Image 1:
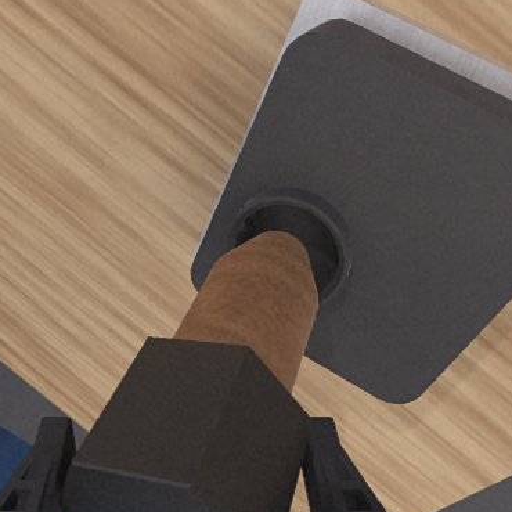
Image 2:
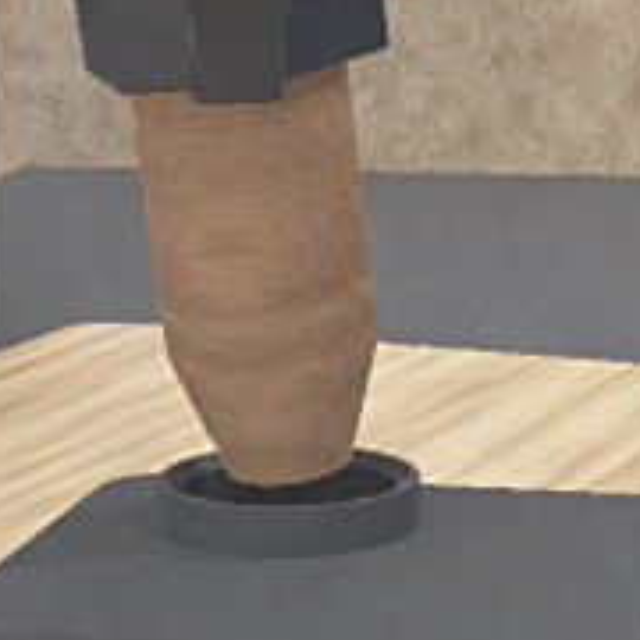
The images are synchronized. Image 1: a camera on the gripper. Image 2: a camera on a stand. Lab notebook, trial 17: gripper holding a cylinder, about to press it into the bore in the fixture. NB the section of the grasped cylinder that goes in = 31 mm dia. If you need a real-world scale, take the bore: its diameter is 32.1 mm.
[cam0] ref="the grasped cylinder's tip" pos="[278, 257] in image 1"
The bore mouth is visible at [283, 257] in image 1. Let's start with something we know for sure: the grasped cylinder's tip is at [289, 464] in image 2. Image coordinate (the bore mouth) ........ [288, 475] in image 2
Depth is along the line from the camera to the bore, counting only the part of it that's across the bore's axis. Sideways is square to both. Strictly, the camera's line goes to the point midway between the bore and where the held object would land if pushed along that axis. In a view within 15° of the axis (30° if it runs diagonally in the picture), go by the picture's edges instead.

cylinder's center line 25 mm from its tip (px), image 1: [255, 308]
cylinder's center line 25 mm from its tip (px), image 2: [267, 299]
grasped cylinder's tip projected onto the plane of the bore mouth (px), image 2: [289, 472]
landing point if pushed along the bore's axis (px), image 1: [279, 255]

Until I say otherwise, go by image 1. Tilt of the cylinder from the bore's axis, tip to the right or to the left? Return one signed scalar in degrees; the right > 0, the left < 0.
-6

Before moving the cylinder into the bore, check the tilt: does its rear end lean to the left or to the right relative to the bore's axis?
right

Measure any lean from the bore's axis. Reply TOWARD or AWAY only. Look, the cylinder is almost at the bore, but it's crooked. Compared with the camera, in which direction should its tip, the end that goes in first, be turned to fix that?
AWAY

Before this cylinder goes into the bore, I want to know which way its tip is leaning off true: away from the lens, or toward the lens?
Toward the lens
